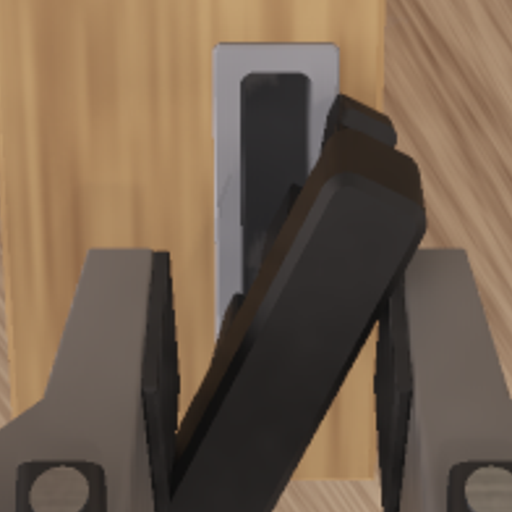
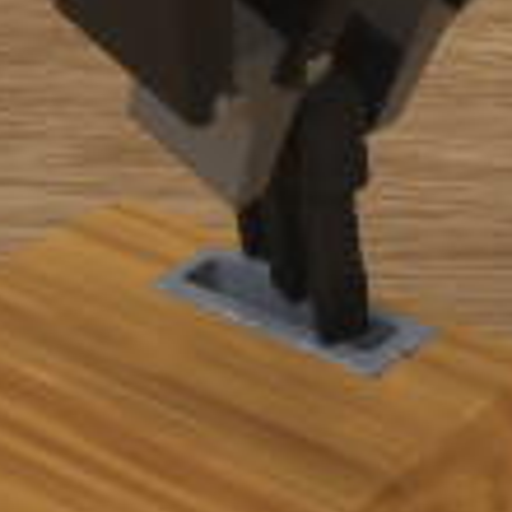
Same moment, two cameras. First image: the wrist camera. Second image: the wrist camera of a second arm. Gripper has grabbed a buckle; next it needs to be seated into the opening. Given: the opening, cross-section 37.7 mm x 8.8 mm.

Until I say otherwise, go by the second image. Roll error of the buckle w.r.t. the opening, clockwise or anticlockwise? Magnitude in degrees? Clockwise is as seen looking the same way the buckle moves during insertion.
26° clockwise
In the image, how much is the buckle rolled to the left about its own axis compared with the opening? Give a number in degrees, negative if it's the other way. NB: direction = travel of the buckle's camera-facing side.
26
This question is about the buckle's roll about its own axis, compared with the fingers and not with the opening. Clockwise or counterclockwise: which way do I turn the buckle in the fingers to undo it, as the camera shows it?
counterclockwise
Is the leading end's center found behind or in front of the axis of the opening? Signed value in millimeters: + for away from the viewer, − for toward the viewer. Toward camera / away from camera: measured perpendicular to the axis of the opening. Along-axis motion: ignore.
2.9
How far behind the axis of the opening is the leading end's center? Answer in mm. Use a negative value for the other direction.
2.9
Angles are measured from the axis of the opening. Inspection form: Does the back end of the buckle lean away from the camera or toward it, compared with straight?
The back end leans 2° toward the camera.
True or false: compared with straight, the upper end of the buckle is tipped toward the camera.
True
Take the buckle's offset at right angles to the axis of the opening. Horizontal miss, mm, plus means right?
2.3 mm
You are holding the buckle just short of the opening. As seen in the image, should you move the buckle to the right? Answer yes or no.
No
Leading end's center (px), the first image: (306, 218)
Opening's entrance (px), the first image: (276, 218)
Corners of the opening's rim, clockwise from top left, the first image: (239, 72), (312, 72), (310, 357), (241, 357)
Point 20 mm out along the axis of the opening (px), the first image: (276, 291)
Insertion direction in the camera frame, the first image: [0.00, -0.24, 0.97]
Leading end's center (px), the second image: (303, 289)
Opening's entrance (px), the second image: (288, 302)
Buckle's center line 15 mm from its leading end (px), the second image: (291, 203)
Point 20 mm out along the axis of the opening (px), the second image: (281, 182)
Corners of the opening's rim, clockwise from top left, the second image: (177, 277), (216, 255), (405, 328), (368, 354)
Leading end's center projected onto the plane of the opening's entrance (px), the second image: (303, 292)
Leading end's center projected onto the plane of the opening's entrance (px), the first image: (305, 217)
